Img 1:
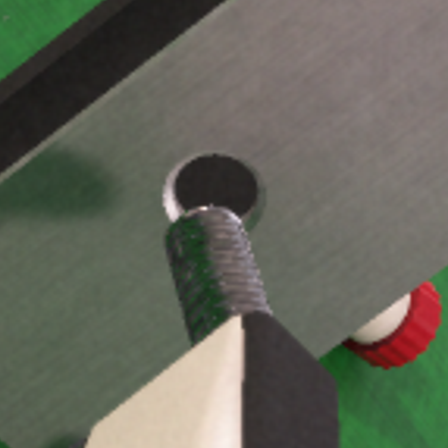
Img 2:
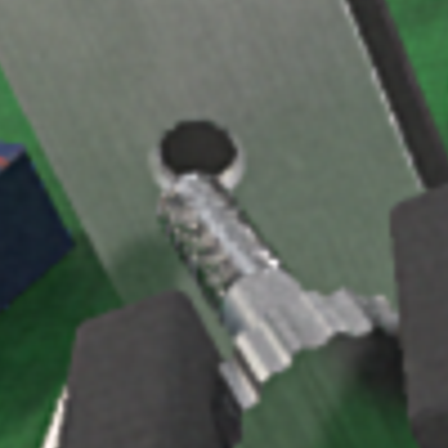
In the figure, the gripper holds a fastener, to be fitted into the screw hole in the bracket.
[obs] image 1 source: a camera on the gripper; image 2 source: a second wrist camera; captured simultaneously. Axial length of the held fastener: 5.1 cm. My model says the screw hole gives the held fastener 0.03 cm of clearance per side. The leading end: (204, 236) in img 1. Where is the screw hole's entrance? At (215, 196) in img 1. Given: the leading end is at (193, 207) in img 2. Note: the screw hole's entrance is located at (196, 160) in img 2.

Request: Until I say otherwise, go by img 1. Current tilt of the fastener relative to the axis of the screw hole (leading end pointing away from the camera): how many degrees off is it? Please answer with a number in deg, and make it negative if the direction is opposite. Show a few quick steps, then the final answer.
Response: Leading end at (204, 236)
10 mm back along its center line: (223, 302)
If it were straight, that would be at (200, 282)
The difference has a component of 20.8 px farther from the camera
At about 9.66 px/mm, that's 20.8 / 9.66 = 2.2 mm
Its rear end leans asin(2.2 / 10) = 13° that way, so its leading end points closer to the camera
So: -13

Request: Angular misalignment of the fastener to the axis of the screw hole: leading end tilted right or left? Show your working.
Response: Leading end at (204, 236)
10 mm back along its center line: (223, 302)
If it were straight, that would be at (200, 282)
The difference has a component of 25.3 px right
At about 10.97 px/mm, that's 25.3 / 10.97 = 2.3 mm
Its rear end leans asin(2.3 / 10) = 13° that way, so its leading end points left
So: left

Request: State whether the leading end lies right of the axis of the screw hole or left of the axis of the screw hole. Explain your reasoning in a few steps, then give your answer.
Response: Leading end at (204, 236), screw hole at (215, 196)
Gap along the axis ≈ 8.6 mm
Pushed straight in, it lands at (207, 199)
Its miss has a component of 7.5 px left
Scale that way ≈ 10.04 px/mm
Offset = 7.5 / 10.04 = 0.7 mm
So: left

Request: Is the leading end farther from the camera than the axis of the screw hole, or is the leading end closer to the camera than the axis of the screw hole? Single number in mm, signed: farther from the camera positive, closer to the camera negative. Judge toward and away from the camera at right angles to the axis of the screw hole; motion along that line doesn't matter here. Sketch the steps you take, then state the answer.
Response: Img 1: leading end at (204, 236), screw hole at (215, 196)
Img 2: leading end at (193, 207), screw hole at (196, 160)
Let g be the gap along the axis, d the offset away from img 1's camera, and s the offset to the right in img 1
s ≈ -0.7 mm
In img 1 it looks 3.9 mm out along the axis: 0.41 g + 0.91 d = 3.9
In img 2 it looks 0.2 mm across the axis (right is positive): 0.95 d + 0.3 s = 0.2
Solving: g = 8.6 mm, d = 0.4 mm
So: 0.4
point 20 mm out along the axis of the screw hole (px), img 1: (208, 285)
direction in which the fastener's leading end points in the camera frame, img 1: [-0.31, -0.61, 0.73]
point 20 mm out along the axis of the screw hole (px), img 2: (187, 257)
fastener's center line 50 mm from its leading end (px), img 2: (348, 435)
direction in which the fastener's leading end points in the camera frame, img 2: [-0.40, -0.28, 0.87]
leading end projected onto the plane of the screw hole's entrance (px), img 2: (197, 167)

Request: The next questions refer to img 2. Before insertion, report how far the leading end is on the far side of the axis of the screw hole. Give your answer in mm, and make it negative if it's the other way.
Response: 0.8
